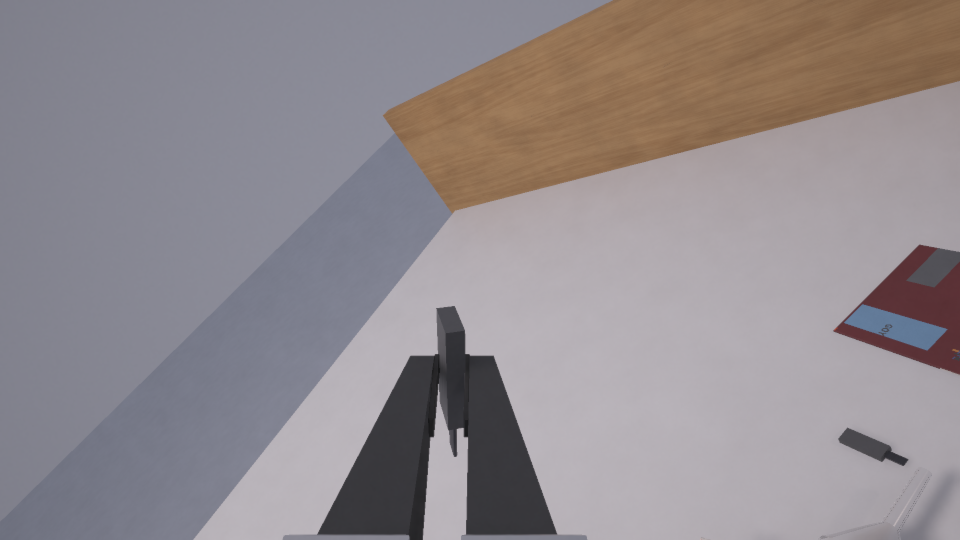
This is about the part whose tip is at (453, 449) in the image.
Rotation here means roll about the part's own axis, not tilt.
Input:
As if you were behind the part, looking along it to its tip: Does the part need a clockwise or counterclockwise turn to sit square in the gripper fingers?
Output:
clockwise

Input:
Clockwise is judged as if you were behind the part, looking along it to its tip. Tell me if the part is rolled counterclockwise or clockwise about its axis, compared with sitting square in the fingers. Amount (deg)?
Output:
counterclockwise, 14°

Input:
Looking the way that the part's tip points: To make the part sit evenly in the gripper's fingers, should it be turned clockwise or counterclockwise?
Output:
clockwise

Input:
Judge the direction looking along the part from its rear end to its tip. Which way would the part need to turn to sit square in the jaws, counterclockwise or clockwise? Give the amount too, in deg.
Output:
clockwise, 14°
